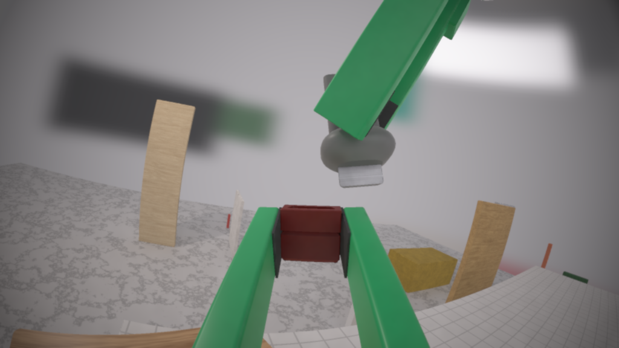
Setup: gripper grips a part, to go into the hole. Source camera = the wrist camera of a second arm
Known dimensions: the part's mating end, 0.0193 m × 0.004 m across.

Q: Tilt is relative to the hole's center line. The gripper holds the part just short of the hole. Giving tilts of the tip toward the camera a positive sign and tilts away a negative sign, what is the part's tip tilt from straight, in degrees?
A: +19°

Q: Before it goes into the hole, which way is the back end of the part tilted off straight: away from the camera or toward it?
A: The back end is tilted 19° away from the camera.

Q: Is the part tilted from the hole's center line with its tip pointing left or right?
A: Right

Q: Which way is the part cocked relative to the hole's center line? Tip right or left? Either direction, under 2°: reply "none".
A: Right

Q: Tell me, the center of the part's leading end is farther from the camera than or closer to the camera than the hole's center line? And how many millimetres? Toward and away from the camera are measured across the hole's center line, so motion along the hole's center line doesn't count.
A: Farther, 3 mm
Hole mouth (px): (311, 207)
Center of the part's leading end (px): (361, 185)
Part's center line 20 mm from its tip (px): (356, 142)
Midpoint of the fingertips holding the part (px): (350, 130)
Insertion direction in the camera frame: [-0.01, 1.00, 0.05]
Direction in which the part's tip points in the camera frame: [0.06, 0.96, -0.28]
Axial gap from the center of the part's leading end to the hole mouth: 10 mm
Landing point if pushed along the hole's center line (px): (360, 207)
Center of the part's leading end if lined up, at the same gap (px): (311, 185)
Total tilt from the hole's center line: 20°
